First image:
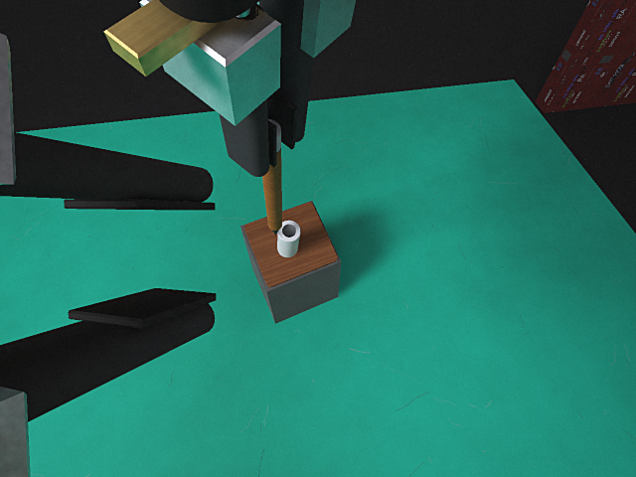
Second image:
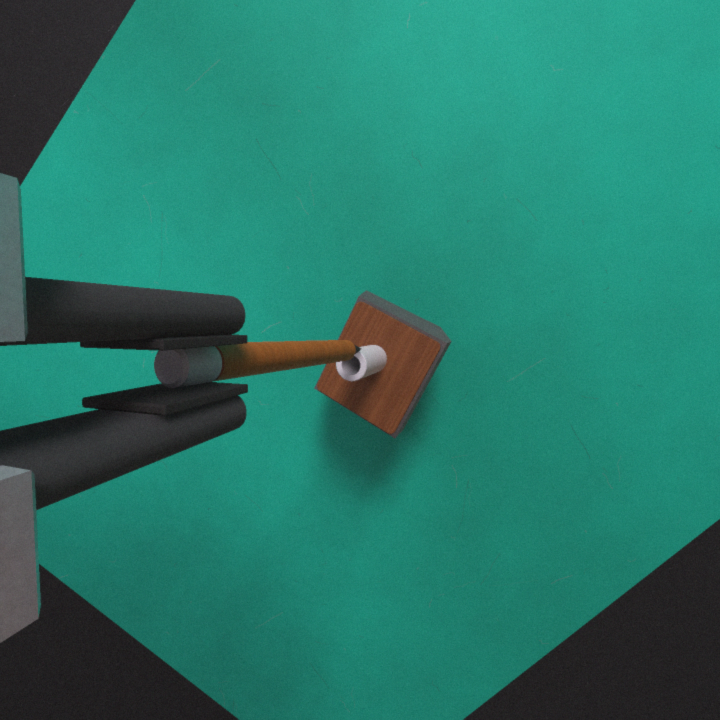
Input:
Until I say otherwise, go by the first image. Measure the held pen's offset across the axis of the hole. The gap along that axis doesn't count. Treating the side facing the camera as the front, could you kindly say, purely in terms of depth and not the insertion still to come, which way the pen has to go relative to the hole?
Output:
Toward the back
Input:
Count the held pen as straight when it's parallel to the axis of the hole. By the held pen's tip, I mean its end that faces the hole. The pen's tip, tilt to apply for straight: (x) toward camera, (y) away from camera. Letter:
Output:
x
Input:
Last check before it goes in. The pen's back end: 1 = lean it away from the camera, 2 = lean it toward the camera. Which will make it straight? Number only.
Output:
1
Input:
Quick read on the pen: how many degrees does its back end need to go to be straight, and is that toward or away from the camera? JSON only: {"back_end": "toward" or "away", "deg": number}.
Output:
{"back_end": "away", "deg": 2}
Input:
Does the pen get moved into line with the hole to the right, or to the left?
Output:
right
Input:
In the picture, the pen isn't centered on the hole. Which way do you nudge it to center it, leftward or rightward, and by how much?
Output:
Rightward, 10.0 mm
